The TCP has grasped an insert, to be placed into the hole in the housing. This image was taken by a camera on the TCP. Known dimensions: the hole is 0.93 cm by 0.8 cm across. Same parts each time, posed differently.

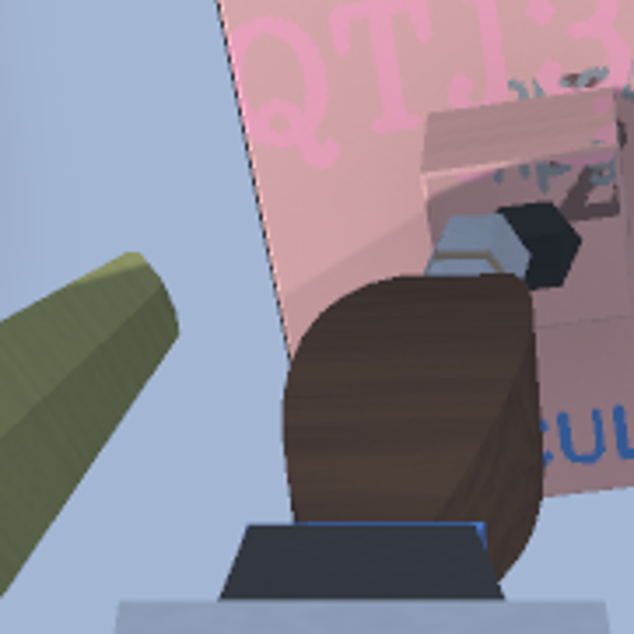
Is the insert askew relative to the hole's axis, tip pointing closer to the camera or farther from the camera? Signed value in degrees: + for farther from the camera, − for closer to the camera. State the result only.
-1
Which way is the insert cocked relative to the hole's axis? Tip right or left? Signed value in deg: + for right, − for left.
7
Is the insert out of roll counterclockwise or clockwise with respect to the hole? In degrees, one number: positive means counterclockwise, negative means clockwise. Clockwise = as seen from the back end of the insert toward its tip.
-4
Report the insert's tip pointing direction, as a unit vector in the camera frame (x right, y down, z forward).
[0.18, -0.56, 0.81]
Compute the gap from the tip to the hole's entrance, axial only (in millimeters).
1 mm

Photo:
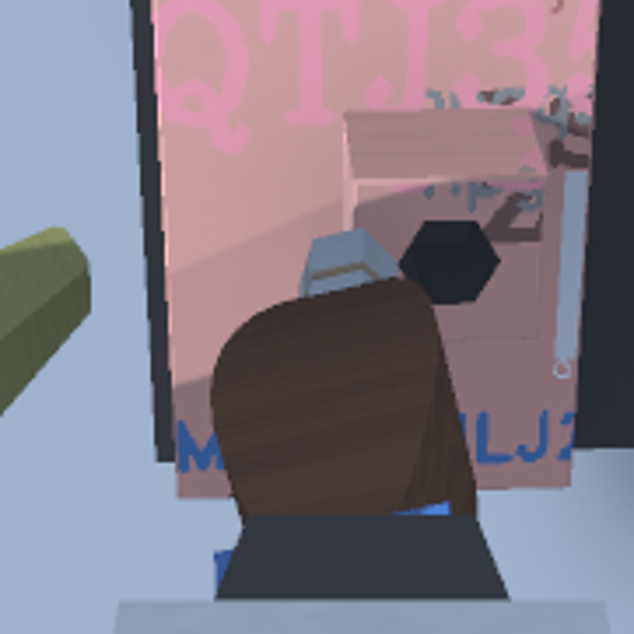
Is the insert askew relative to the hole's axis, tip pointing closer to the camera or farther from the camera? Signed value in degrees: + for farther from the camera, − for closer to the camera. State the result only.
4
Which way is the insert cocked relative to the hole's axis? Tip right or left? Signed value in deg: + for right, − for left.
3
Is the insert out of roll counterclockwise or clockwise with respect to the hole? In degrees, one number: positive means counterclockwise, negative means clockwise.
14
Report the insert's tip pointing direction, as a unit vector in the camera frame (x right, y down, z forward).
[0.00, -0.54, 0.84]
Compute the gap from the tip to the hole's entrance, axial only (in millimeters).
1 mm

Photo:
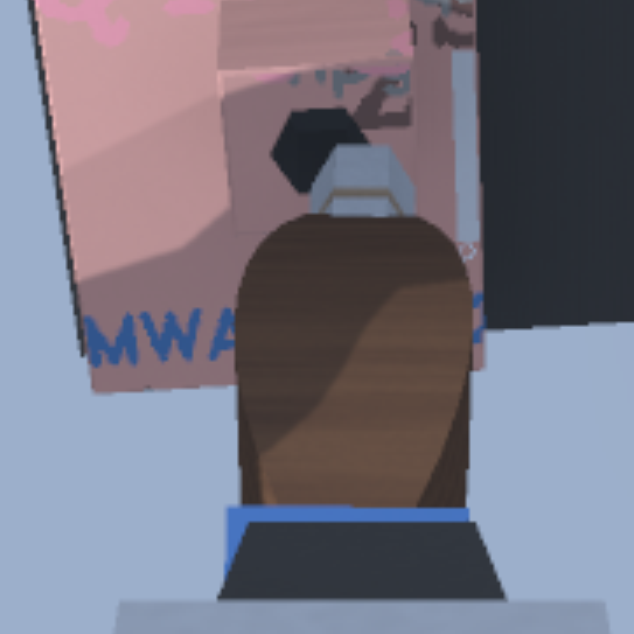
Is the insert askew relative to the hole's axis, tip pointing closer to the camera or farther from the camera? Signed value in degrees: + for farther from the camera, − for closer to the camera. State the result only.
0
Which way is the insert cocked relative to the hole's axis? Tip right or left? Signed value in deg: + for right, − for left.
3
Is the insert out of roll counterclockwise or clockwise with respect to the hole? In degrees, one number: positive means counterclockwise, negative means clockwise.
-3
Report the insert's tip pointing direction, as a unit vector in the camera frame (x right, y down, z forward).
[0.02, -0.63, 0.77]
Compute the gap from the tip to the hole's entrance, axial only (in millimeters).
7 mm

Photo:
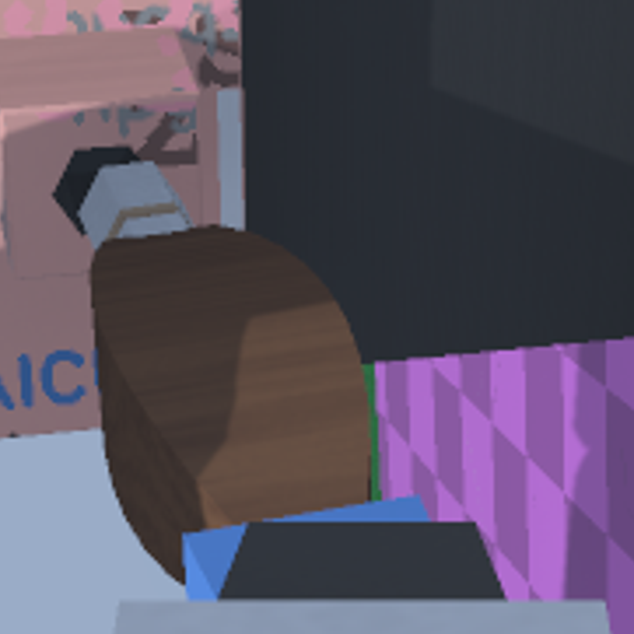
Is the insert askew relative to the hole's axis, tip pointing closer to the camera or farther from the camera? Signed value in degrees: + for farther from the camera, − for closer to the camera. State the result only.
-2
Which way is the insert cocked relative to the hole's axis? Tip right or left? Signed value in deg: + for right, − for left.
-4
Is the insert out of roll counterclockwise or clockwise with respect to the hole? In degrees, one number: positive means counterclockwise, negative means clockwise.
1
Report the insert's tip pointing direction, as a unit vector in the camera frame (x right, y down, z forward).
[-0.29, -0.60, 0.74]
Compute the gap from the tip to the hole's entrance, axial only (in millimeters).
3 mm
